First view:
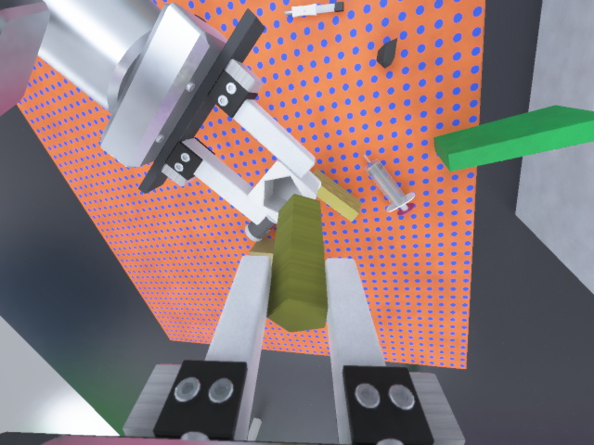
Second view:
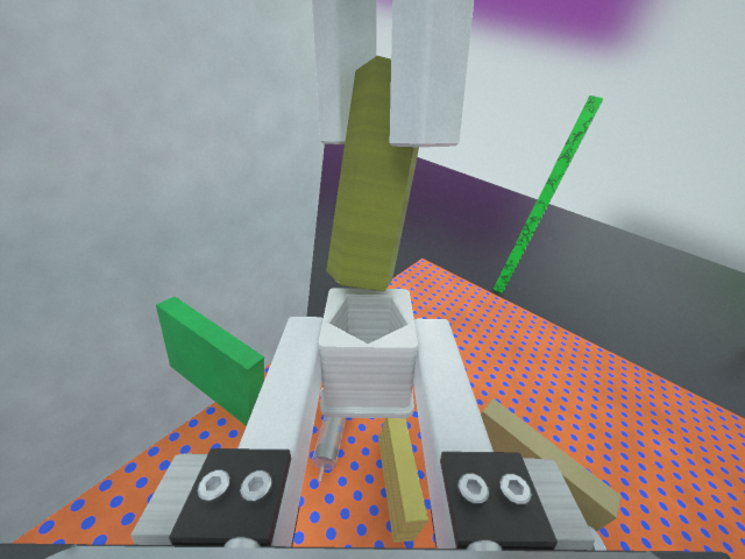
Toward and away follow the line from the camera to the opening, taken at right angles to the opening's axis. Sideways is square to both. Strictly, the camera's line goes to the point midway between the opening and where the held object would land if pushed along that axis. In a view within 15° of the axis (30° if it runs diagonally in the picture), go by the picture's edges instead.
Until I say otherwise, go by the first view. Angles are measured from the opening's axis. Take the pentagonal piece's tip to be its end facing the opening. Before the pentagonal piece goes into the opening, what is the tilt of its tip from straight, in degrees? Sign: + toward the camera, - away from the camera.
+14°

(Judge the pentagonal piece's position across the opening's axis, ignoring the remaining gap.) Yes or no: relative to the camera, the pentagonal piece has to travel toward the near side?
Yes

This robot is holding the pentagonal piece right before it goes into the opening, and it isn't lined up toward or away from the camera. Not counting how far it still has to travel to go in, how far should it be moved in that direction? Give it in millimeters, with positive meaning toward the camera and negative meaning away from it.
+0.8 mm

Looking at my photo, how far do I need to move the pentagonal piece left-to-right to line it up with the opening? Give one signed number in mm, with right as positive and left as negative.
-14.9 mm

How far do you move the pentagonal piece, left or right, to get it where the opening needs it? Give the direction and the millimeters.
14.9 mm left

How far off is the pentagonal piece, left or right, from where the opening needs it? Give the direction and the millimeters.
14.9 mm right

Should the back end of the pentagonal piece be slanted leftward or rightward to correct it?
It should be slanted leftward.
